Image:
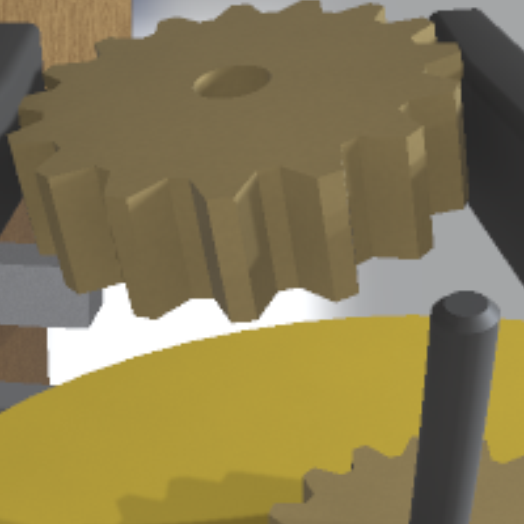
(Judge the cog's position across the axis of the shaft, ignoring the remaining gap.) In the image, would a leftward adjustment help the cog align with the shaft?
No
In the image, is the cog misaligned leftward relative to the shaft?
Yes
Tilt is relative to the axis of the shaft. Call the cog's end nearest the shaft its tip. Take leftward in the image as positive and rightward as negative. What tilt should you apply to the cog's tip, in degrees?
7°
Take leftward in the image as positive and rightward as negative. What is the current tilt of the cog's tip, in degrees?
-7°
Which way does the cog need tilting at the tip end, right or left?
Left
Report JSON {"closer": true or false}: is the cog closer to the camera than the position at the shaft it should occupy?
{"closer": false}
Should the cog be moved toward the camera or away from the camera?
toward the camera
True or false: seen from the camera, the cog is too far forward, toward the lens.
False
